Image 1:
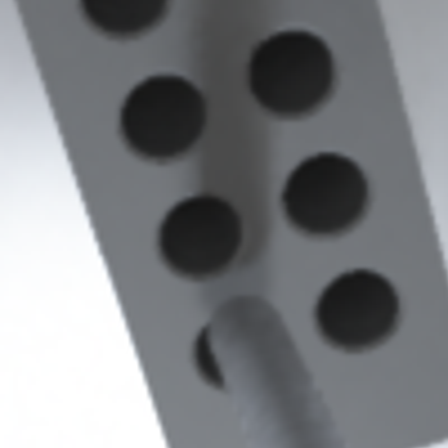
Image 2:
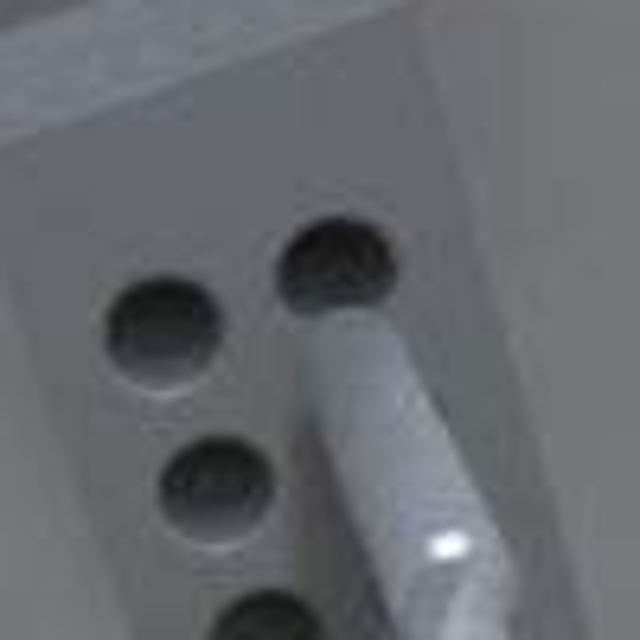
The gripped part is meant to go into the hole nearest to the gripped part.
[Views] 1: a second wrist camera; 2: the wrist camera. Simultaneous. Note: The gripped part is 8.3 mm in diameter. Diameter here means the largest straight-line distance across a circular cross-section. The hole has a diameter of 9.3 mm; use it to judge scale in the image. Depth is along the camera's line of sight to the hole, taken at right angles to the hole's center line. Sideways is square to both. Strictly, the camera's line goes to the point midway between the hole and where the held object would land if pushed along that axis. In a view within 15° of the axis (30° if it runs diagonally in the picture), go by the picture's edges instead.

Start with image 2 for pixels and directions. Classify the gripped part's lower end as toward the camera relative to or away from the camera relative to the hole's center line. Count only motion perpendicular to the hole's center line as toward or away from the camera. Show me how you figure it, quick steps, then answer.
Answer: Image 2: leading end at (347, 354), hole at (338, 278)
Image 1: leading end at (244, 327), hole at (236, 349)
Let g be the gap along the axis, d the offset away from image 2's camera, and s the offset to the right in image 2
s ≈ -2.0 mm
In image 2 it looks 5.6 mm out along the axis: 0.33 g + 0.94 d + 0.01 s = 5.6
In image 1 it looks -2.0 mm out along the axis: 0.39 g - 0.92 d + 0.06 s = -2.0
Solving: g = 5.1 mm, d = 4.2 mm
=> away
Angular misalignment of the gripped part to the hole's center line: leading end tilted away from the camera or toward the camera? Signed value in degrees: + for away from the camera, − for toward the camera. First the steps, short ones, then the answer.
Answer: If it were straight, the gripped part would be seen about 21° from end-on
It's seen about 22° from end-on
Its rear end leans 22 - 21 = 1° away from the camera, so its leading end points toward the camera
=> -1
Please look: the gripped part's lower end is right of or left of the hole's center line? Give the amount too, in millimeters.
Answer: left, 2.0 mm
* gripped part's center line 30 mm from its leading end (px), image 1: (291, 432)
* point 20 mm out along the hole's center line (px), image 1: (264, 419)
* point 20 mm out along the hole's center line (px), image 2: (379, 361)
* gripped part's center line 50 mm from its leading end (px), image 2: (471, 634)
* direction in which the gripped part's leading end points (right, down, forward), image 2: [0.00, -0.40, 0.92]
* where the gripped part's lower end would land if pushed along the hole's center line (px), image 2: (337, 333)
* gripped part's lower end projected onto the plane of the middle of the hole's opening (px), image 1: (237, 312)
